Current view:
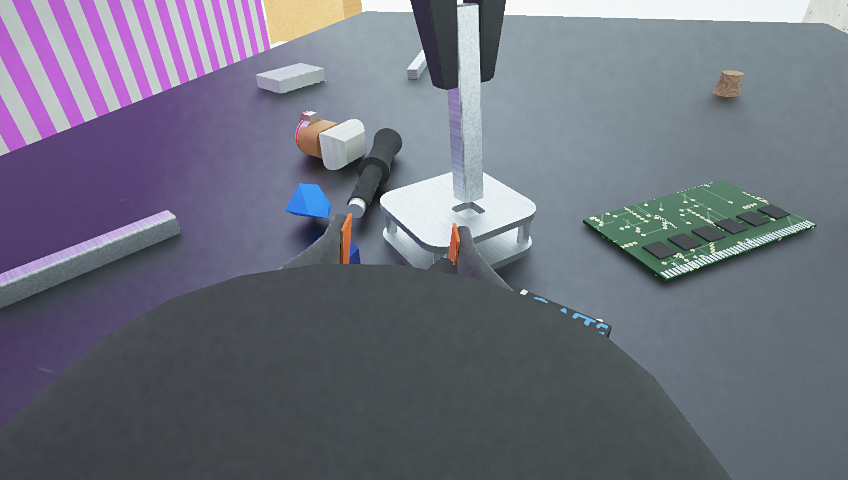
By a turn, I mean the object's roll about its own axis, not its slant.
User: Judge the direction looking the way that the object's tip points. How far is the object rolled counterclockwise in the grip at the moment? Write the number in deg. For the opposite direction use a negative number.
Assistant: -3
